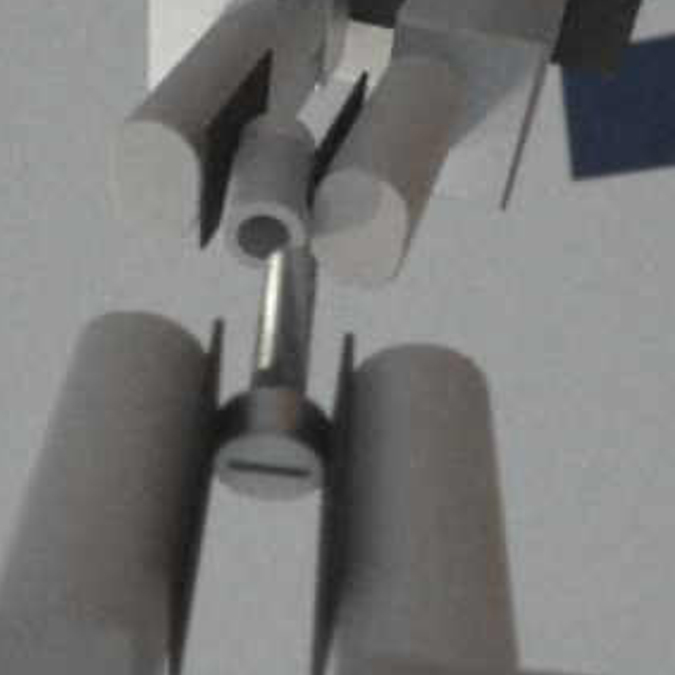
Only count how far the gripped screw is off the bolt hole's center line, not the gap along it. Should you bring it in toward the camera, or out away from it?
Out away from it
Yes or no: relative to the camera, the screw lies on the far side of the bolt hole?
No
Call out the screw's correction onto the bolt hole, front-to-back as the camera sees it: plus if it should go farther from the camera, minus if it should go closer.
+13.1 mm
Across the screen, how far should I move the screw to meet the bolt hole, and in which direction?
4.0 mm to the left
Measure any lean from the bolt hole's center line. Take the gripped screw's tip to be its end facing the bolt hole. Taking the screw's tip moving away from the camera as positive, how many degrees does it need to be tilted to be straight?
5°
